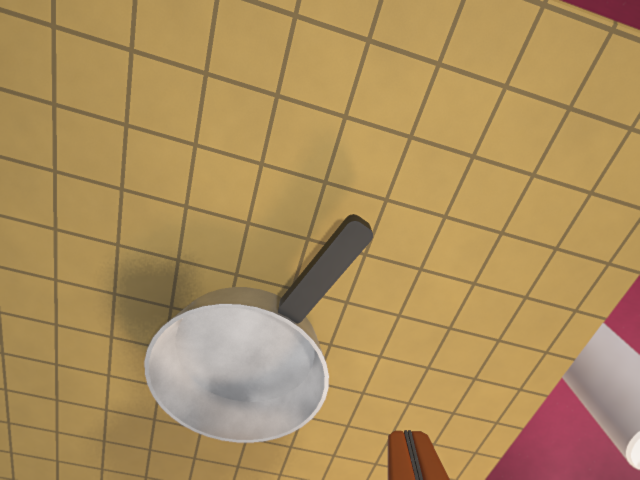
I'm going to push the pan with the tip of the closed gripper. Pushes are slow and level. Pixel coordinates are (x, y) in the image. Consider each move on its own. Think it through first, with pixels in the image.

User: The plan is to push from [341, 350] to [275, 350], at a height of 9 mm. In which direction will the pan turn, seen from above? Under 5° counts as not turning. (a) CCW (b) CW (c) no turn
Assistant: Center of mass: [247, 353]
The line of the push goes through the center of mass.
That leaves almost no lever to turn it.
Answer: c

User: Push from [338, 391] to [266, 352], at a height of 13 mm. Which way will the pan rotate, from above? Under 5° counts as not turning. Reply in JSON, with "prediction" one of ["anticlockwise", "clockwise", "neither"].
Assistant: Center of mass: [247, 353]
Looking along the push, its line passes 12 mm right of the center of mass.
Pushing on the right turns it counterclockwise.
Answer: {"prediction": "anticlockwise"}
